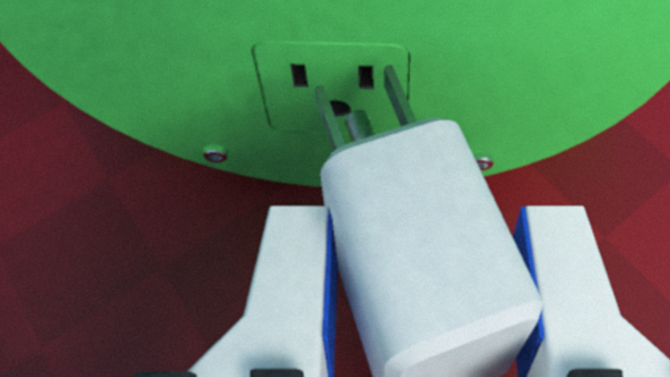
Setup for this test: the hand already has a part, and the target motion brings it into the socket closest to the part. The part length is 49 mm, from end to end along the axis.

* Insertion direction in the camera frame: [0.04, -0.77, 0.64]
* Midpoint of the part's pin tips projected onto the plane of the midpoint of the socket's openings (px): (356,72)
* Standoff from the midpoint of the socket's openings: 6 mm

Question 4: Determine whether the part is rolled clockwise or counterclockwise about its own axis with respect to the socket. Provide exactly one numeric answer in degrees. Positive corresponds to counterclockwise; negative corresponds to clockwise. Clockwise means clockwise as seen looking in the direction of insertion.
0

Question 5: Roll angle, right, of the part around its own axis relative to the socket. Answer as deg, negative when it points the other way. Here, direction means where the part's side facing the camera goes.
0
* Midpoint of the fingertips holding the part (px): (423,237)

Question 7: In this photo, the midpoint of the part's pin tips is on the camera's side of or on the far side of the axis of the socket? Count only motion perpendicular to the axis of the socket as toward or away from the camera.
Camera's side

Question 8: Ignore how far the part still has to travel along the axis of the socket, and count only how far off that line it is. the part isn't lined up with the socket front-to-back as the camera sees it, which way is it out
forward, toward the camera
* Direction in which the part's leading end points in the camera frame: [-0.33, -0.75, 0.57]
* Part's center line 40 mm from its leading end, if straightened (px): (338,323)
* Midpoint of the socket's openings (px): (334,91)

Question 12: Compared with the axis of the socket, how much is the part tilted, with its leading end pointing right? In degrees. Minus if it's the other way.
-22

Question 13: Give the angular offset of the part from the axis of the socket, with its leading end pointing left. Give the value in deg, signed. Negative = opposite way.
+22
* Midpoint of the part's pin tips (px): (354,99)
